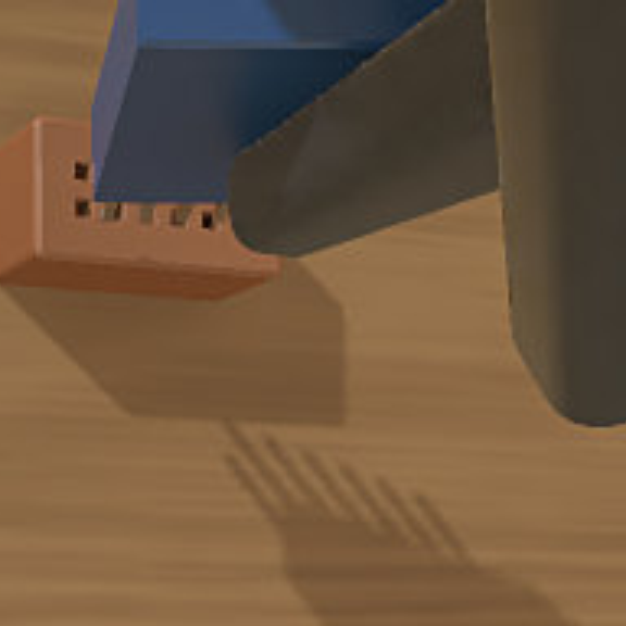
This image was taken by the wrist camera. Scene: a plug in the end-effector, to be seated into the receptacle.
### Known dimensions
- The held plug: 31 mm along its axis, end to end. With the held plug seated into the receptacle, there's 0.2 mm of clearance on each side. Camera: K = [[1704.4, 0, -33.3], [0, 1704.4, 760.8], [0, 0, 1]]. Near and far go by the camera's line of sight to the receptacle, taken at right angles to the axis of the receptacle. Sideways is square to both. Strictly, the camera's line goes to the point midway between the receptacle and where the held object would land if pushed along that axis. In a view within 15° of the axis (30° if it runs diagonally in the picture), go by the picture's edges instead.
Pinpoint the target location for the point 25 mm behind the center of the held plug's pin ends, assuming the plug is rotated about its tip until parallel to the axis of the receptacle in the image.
[426, 78]

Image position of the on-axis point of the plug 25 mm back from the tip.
[274, 38]

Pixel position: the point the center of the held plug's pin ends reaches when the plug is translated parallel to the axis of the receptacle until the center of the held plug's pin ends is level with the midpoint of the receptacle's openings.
[156, 221]

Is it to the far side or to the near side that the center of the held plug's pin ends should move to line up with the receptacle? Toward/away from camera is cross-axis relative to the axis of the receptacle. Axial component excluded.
Far side

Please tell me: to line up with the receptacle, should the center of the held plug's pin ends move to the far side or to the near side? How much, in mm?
Far side, 1 mm

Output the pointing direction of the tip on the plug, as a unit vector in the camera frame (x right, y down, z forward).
[-0.03, 0.01, 1.00]

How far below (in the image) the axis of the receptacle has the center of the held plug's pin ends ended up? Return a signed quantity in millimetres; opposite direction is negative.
1

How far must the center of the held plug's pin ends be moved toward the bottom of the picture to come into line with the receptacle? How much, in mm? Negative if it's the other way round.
-1

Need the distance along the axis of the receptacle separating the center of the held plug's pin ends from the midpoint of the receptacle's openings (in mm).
6 mm

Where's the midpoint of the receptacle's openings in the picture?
[164, 198]

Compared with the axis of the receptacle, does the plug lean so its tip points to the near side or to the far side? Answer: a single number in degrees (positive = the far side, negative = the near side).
16

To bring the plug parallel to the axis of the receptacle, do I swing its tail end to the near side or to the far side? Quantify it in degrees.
Far side, 16°

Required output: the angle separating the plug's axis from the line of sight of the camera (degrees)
21°

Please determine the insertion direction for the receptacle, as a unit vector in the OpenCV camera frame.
[-0.37, -0.04, 0.93]

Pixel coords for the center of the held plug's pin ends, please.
[199, 198]
